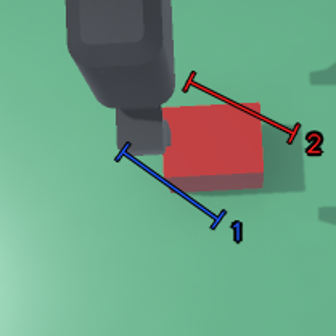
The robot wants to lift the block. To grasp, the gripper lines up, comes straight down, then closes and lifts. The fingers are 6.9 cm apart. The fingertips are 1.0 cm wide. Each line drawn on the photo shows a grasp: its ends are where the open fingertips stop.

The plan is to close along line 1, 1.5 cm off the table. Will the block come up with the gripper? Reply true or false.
false
